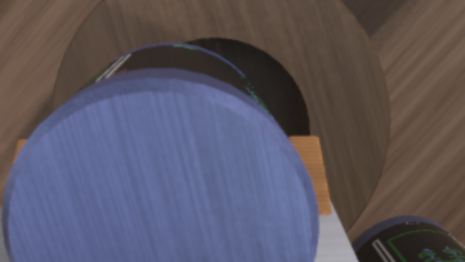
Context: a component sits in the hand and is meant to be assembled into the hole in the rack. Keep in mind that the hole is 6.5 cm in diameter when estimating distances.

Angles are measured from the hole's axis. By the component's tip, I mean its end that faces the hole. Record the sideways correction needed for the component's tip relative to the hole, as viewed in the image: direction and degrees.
Right, 4°

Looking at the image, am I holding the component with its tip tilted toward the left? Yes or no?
Yes

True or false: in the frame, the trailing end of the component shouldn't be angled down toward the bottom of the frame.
True

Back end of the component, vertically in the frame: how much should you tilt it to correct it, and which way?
5°, up

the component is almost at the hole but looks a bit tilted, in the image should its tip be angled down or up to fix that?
its tip should be angled down.

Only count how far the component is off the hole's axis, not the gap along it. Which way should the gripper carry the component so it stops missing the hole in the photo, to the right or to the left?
It should carry it to the right.

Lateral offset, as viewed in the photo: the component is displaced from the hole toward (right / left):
Left

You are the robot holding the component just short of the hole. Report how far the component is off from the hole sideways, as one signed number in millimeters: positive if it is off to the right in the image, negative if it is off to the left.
-14 mm
